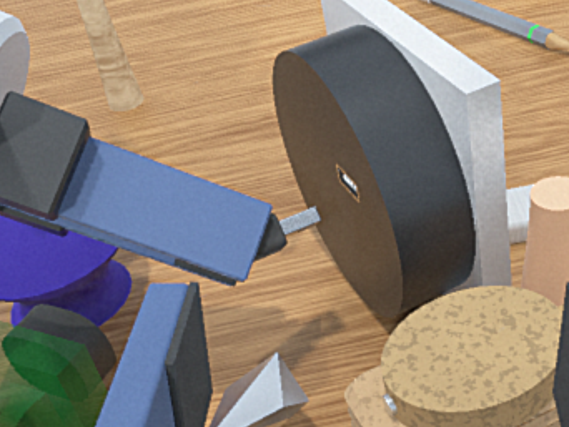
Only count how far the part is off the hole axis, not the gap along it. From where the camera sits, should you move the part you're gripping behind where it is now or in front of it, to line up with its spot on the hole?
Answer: In front
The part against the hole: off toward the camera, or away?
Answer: away
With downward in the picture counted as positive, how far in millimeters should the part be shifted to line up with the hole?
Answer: -5.4 mm
